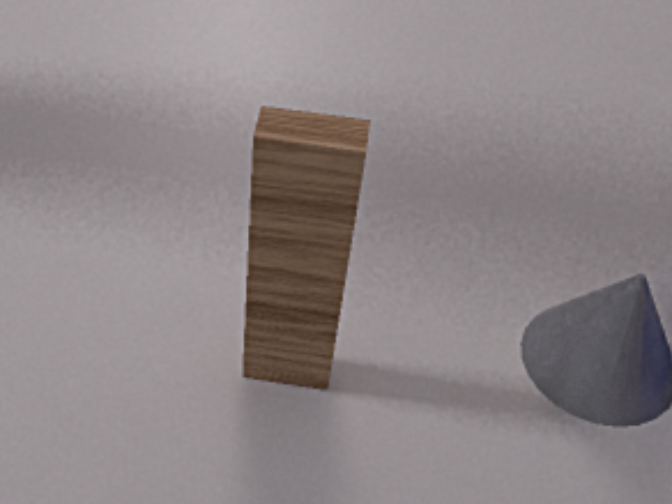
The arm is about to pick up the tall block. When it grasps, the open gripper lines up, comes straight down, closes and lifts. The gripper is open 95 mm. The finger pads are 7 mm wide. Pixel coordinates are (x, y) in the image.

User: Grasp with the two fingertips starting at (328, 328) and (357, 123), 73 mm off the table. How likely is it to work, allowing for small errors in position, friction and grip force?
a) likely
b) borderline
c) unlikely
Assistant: a
